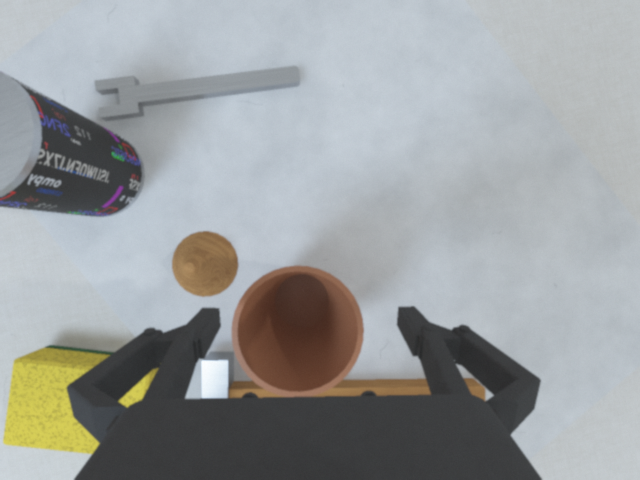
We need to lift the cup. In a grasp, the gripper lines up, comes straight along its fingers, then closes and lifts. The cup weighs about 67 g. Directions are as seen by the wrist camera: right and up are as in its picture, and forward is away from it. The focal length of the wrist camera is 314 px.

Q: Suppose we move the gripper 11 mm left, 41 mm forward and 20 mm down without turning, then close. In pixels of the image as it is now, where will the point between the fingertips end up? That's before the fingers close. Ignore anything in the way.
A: [294, 331]

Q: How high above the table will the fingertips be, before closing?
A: 74 mm

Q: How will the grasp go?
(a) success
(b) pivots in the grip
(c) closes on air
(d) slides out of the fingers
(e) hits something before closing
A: a

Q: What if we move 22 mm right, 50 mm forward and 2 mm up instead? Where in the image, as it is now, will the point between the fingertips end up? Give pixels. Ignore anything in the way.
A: [344, 295]

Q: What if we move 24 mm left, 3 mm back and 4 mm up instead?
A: [262, 310]

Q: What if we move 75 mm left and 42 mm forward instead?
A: [197, 300]
